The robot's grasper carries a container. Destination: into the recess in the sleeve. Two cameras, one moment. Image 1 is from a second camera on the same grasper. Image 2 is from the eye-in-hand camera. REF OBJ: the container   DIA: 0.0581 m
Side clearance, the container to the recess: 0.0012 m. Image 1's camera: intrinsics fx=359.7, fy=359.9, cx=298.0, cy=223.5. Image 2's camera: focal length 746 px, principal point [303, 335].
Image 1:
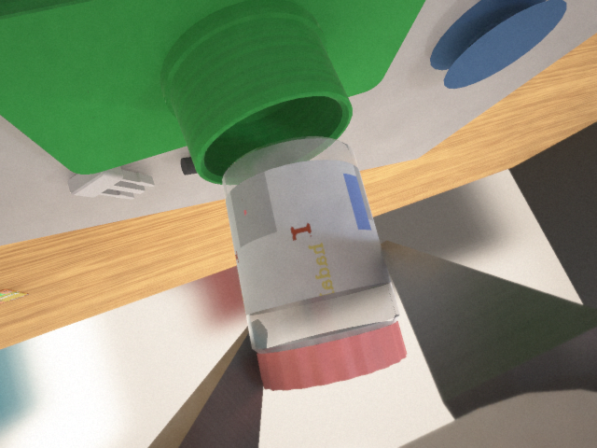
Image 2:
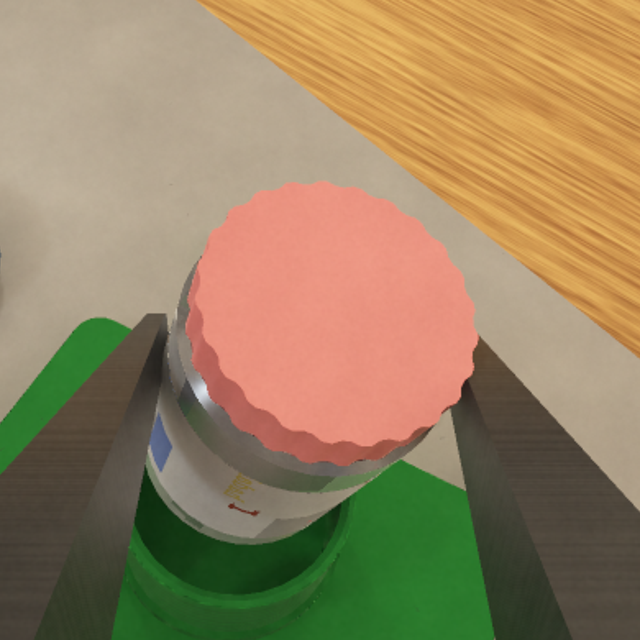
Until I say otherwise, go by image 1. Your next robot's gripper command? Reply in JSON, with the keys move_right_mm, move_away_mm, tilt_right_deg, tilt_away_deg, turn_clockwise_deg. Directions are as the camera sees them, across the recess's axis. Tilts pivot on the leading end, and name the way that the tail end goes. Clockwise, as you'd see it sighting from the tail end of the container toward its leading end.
{"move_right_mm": -0.7, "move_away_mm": -9.8, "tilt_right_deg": 9, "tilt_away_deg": 4, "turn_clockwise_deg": 0}
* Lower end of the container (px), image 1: [288, 168]
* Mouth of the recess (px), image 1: [277, 146]
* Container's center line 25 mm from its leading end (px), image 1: [300, 222]
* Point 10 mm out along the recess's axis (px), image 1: [286, 167]
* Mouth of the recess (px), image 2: [238, 483]
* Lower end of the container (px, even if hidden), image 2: [245, 440]
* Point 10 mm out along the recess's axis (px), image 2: [240, 469]
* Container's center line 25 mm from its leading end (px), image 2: [267, 410]
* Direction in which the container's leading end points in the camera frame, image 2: [-0.28, 0.43, 0.86]
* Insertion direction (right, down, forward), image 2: [-0.14, 0.53, 0.84]
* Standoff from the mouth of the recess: 7.4 mm
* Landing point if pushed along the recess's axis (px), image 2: [244, 451]
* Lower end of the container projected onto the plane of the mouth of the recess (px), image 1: [282, 154]
